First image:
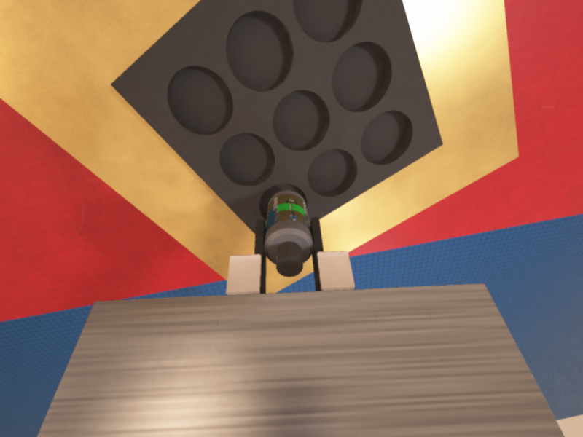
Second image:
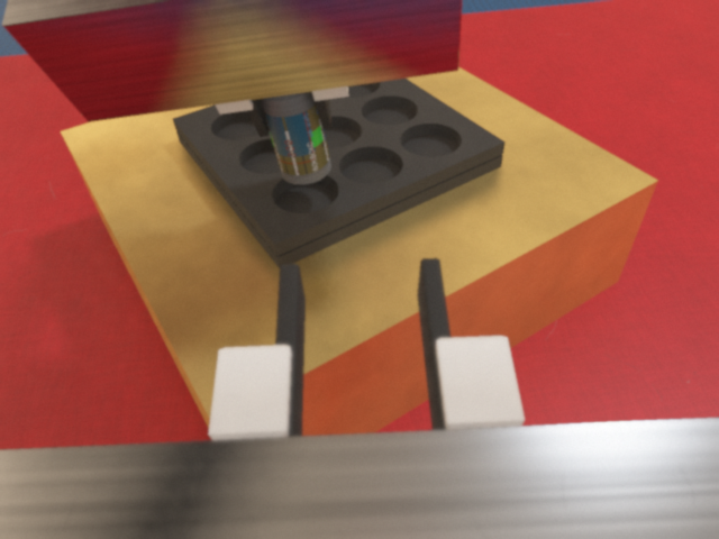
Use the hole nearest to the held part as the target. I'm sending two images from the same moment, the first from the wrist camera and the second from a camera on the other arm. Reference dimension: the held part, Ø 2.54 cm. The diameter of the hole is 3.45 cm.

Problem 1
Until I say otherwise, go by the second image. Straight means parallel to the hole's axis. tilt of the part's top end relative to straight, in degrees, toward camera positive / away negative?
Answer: -2°
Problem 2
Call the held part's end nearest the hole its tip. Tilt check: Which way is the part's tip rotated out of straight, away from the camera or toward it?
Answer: The tip is rotated 2° toward the camera.
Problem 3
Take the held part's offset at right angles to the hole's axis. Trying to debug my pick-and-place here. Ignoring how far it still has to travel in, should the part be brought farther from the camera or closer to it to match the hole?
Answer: Closer
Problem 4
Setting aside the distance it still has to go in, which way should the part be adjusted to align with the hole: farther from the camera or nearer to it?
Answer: Nearer
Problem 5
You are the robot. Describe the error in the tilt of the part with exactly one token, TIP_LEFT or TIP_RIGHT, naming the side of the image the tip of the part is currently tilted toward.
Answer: TIP_RIGHT
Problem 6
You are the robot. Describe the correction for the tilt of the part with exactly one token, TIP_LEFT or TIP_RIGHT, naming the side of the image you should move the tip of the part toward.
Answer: TIP_LEFT
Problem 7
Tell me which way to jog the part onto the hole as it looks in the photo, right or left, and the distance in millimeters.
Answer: Left, 2 millimeters
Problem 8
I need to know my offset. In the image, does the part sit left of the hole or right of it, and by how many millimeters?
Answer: Right of it, 2 mm
